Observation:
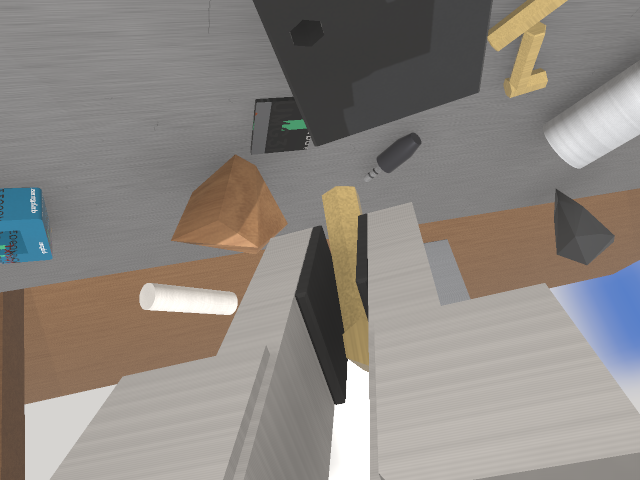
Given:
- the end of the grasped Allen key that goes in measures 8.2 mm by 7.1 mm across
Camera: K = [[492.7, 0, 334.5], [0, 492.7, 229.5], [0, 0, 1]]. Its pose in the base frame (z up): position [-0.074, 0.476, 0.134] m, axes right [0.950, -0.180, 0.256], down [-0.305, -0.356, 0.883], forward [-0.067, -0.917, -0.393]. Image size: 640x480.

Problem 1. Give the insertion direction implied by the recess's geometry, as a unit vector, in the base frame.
[0.00, 0.00, -1.00]
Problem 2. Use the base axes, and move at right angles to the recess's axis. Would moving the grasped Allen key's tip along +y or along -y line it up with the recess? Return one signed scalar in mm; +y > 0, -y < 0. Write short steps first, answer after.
Move right ≈ 3.7 mm, along [1.00, -0.02, 0.00]
Move farther from the camera ≈ -1.0 mm, along [-0.02, -1.00, 0.00]
y: 3.7 × -0.02 + -1.0 × -1.0 = 0.9 mm
Answer: 0.9
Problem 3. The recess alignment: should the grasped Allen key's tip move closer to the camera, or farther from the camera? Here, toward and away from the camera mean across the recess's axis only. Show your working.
Tip at [340, 193], recess at [307, 33]
Gap along the axis ≈ 43.6 mm
Pushed straight in, it lands at [293, 41]
Its miss has a component of 3.0 px farther from the camera
Scale that way ≈ 3.11 px/mm
Offset = 3.0 / 3.11 = 1.0 mm
Answer: closer
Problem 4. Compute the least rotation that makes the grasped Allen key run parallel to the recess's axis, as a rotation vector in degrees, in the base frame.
[3, 5, 0]
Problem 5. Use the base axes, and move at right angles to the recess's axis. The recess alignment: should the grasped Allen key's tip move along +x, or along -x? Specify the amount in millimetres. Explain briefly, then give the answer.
Move right ≈ 3.7 mm, along [1.00, -0.02, 0.00]
Move farther from the camera ≈ -1.0 mm, along [-0.02, -1.00, 0.00]
x: 3.7 × 1.0 + -1.0 × -0.02 = 3.7 mm
Answer: 3.7 mm +x
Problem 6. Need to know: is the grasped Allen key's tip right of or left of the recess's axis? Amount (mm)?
3.7 mm left
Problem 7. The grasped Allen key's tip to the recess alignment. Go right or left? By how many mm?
3.7 mm right
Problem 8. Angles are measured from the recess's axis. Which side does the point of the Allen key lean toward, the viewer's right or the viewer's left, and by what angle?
The viewer's right, 5°
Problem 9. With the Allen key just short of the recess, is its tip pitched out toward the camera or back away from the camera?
Back away from the camera
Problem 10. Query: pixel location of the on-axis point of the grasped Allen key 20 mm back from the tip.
[356, 282]
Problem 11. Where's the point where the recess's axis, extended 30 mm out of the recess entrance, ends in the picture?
[339, 133]
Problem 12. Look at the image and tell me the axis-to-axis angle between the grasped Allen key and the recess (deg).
6
